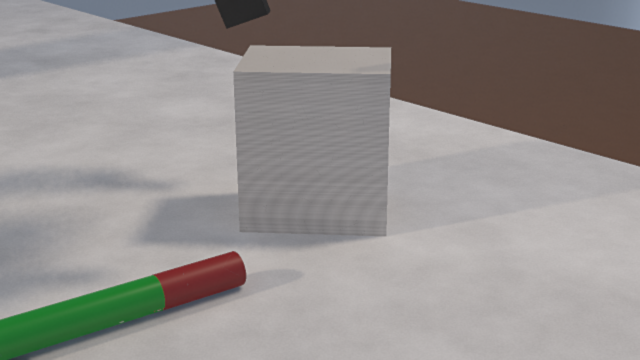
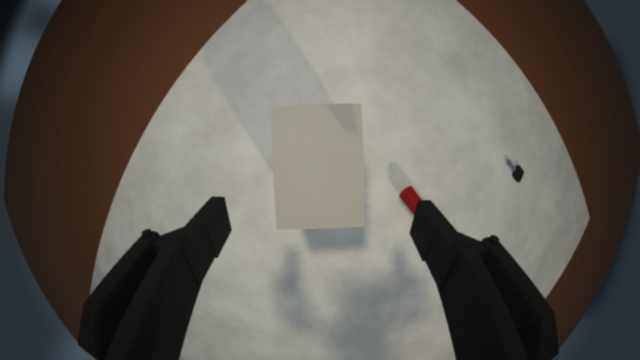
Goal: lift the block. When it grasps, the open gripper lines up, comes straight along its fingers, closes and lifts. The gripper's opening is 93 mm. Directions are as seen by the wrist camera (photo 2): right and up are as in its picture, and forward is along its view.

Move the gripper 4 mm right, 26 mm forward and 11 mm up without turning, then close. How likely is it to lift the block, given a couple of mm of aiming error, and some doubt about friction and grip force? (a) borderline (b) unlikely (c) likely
a
